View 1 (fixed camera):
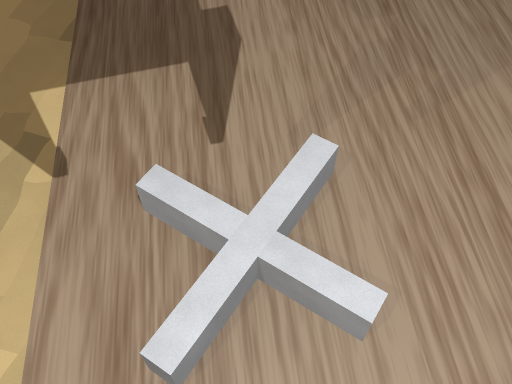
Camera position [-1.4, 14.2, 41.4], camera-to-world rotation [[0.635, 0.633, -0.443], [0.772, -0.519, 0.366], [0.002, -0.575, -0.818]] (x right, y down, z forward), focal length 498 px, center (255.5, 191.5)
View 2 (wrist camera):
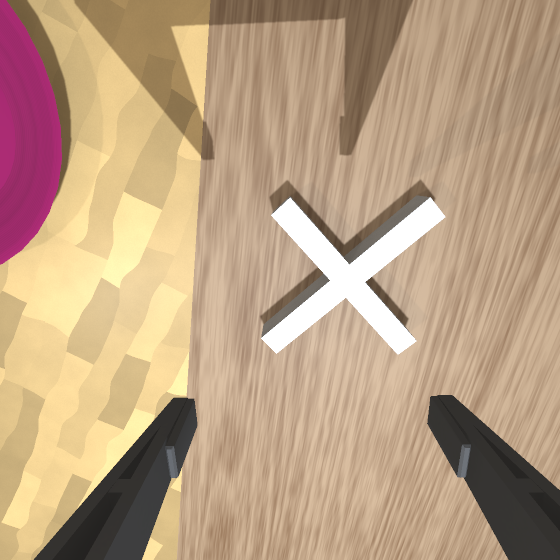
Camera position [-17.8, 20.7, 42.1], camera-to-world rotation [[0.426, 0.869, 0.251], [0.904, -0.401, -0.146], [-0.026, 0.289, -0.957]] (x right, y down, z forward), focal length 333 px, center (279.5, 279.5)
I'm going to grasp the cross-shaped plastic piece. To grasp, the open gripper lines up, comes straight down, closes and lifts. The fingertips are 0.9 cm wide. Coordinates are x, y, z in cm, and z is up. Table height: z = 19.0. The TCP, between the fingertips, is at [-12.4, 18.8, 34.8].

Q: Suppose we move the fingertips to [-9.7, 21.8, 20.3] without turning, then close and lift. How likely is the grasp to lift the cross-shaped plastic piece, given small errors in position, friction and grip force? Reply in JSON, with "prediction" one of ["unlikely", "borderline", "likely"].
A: {"prediction": "borderline"}

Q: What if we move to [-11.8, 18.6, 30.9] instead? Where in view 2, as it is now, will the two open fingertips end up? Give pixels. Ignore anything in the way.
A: [227, 356] and [386, 354]

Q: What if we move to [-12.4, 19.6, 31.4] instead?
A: [240, 339] and [409, 337]
